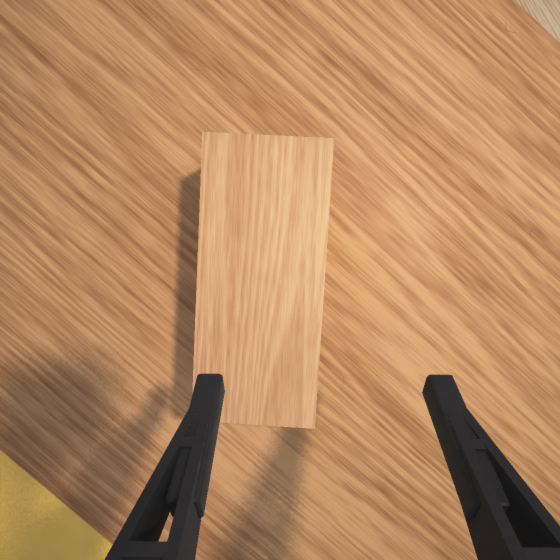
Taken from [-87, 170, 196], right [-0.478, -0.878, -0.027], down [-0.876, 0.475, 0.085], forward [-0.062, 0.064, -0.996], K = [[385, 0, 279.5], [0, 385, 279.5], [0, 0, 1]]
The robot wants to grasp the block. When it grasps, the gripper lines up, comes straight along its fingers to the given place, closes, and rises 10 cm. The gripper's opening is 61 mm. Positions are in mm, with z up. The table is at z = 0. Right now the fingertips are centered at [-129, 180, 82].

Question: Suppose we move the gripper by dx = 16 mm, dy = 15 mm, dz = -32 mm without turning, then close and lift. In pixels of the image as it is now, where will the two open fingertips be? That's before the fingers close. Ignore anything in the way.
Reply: [185, 335] and [342, 335]

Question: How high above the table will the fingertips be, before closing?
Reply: 50 mm

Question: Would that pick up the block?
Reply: No

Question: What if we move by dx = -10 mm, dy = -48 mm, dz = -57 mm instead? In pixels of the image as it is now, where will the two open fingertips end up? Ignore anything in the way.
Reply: [348, 307] and [485, 307]

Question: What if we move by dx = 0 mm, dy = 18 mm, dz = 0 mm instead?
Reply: [172, 409] and [369, 411]
